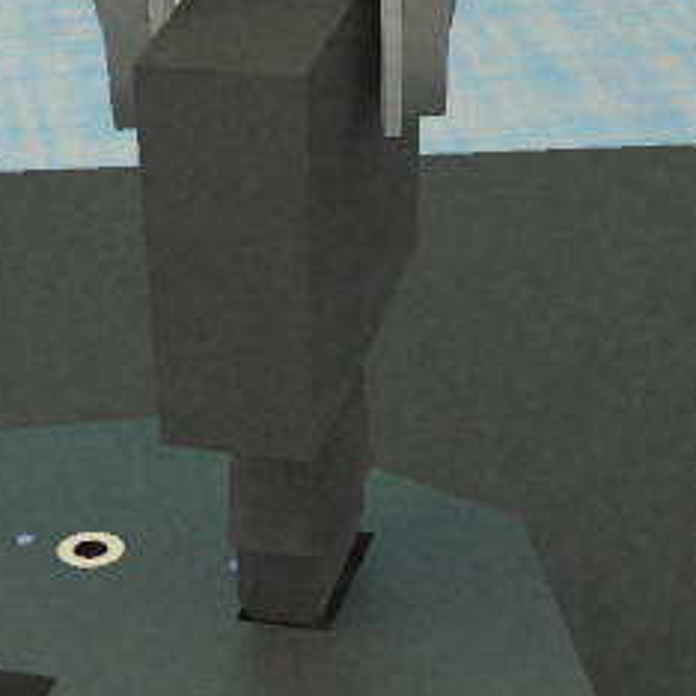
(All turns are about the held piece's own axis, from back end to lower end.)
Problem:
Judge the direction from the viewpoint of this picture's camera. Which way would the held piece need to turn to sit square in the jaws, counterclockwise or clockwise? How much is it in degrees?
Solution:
15° counterclockwise
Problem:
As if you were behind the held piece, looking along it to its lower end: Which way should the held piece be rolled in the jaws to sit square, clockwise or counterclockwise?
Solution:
counterclockwise
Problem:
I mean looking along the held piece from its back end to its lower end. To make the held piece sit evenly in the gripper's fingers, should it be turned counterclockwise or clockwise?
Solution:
counterclockwise
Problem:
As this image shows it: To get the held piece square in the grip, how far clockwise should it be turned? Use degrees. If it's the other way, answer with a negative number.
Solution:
-15
